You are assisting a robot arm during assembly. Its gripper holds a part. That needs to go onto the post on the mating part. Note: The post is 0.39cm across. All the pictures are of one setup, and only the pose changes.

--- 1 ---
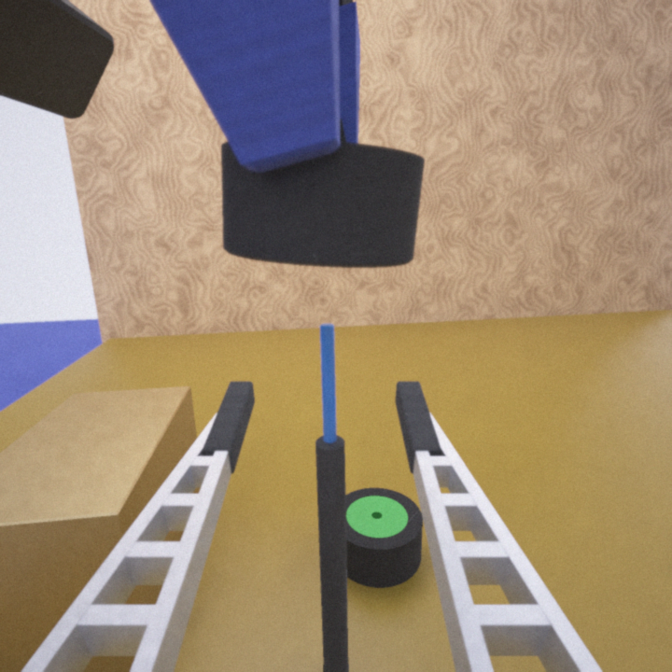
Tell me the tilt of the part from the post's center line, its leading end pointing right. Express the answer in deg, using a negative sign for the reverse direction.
-5
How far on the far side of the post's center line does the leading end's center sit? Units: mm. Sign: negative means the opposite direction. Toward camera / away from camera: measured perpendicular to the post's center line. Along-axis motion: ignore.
-10
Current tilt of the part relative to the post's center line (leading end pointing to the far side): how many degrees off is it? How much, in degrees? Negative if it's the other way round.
2

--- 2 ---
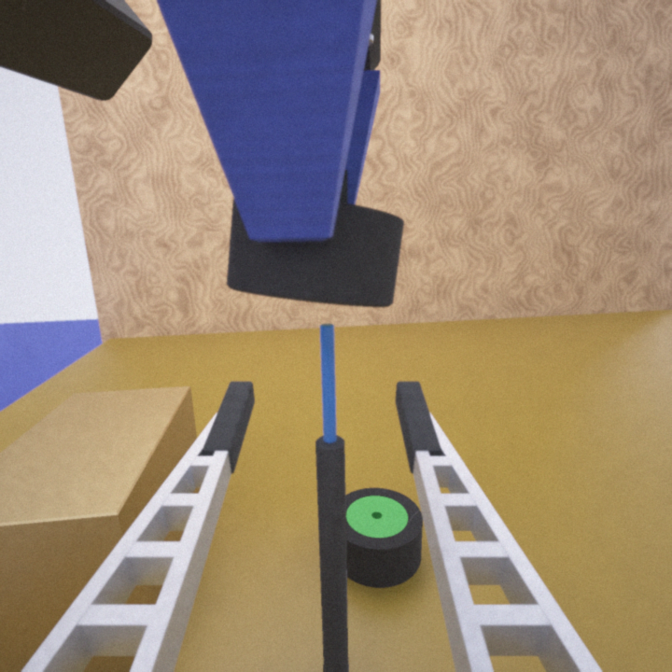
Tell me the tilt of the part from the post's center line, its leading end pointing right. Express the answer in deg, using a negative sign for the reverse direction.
-8
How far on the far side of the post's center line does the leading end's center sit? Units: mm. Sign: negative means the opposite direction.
0
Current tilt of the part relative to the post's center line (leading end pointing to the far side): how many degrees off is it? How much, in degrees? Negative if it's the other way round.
-6

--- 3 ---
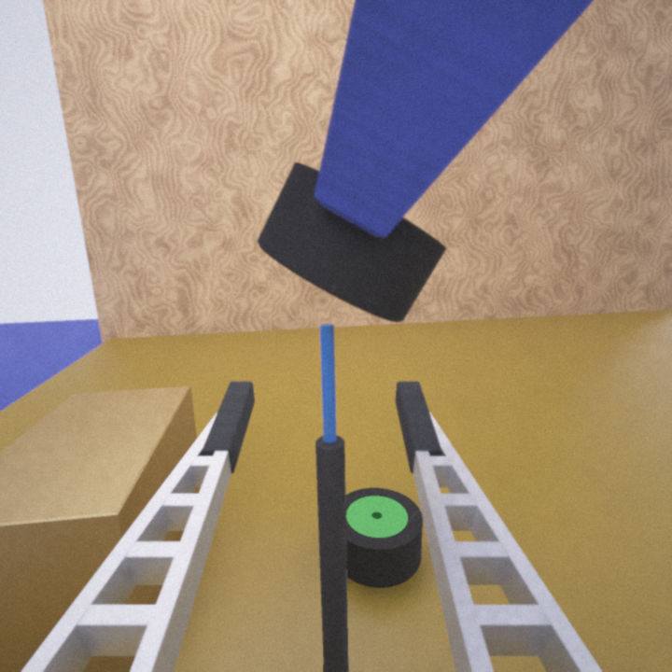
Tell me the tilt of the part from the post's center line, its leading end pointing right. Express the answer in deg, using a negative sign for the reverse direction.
-30
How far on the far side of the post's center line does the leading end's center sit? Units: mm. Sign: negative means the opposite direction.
2

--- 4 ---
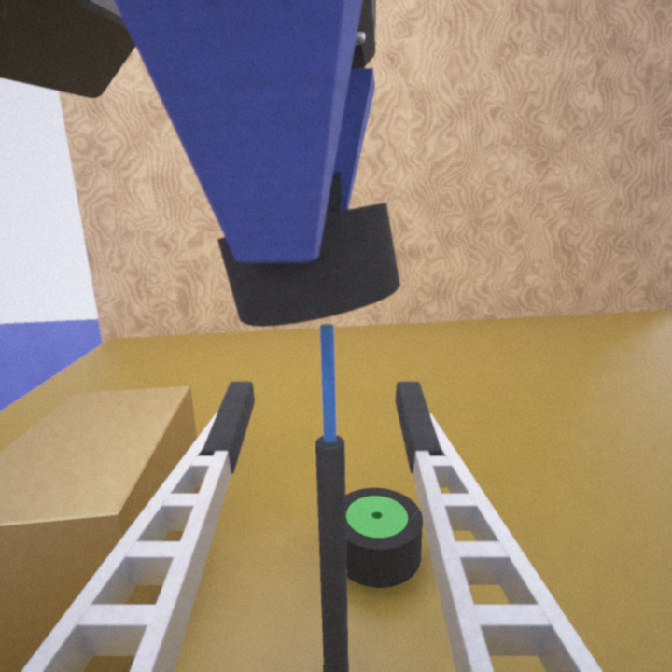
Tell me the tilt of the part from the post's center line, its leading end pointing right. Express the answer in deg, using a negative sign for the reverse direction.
11
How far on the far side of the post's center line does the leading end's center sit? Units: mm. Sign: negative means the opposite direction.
1

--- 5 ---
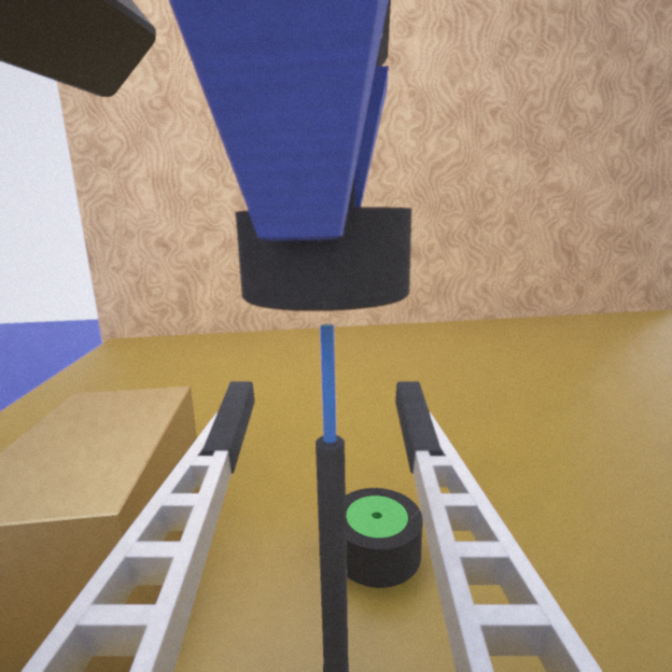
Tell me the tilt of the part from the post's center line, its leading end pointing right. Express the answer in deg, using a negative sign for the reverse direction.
0
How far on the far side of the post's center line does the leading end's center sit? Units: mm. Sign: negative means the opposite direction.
0
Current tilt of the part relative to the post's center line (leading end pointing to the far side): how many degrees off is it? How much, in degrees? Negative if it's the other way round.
0

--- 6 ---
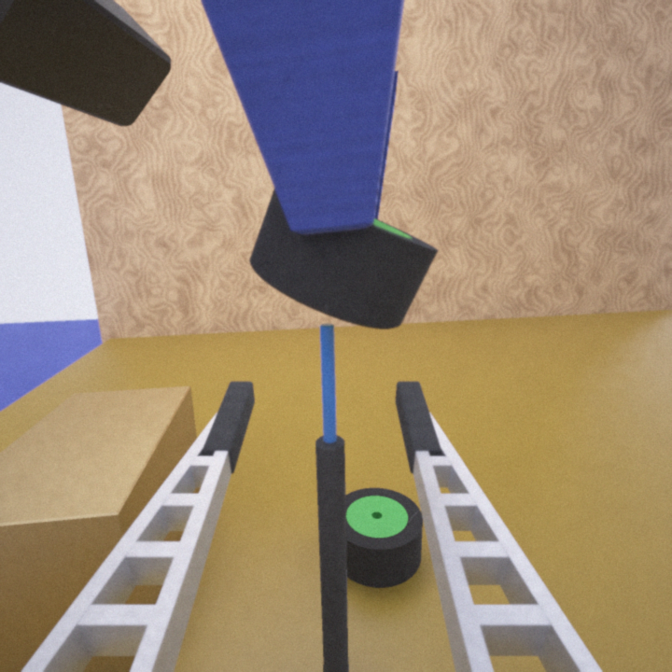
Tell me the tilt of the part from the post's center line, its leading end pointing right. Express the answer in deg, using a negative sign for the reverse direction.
-24
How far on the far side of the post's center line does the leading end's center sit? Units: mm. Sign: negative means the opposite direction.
2
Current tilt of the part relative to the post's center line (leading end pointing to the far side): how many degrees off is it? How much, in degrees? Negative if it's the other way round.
6

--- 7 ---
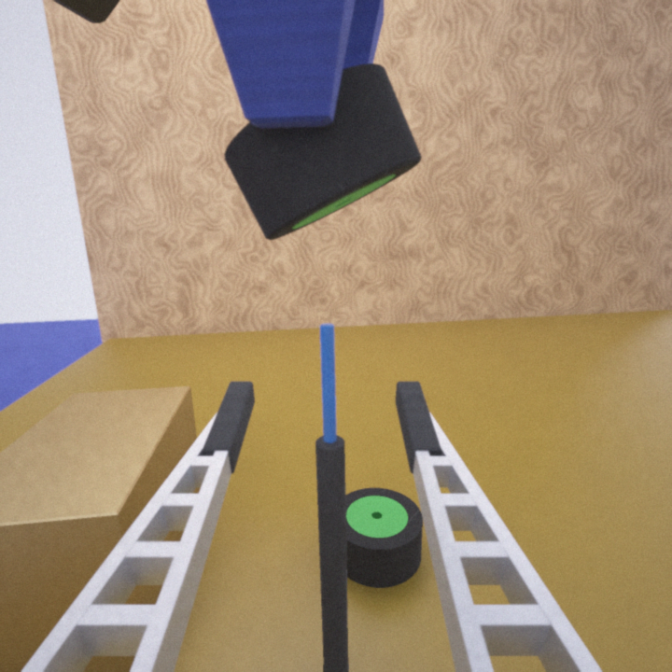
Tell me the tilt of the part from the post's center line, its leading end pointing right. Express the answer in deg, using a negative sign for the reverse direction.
25
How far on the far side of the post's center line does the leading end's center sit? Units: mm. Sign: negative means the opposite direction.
2
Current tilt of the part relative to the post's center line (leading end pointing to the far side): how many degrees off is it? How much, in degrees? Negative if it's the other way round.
-2

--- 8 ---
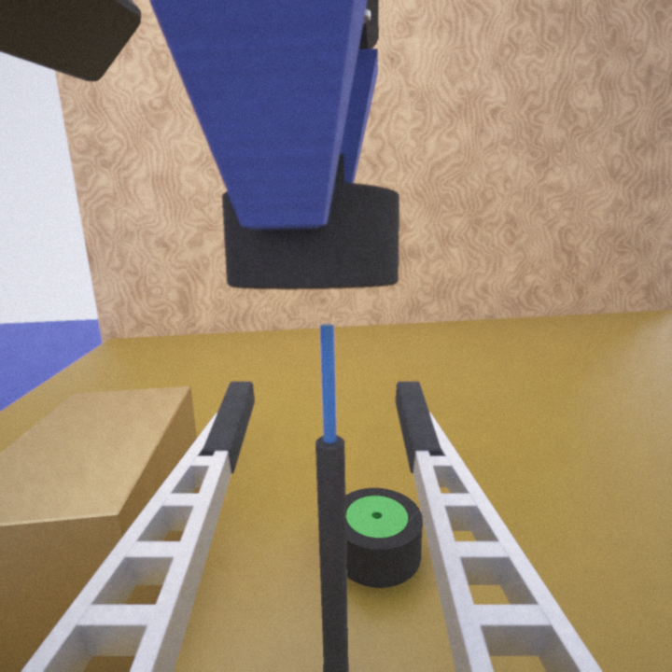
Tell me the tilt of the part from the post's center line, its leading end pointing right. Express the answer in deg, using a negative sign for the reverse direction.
-1
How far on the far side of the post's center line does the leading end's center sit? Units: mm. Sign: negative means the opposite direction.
-1
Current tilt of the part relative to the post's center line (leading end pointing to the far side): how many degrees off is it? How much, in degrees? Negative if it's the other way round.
-5
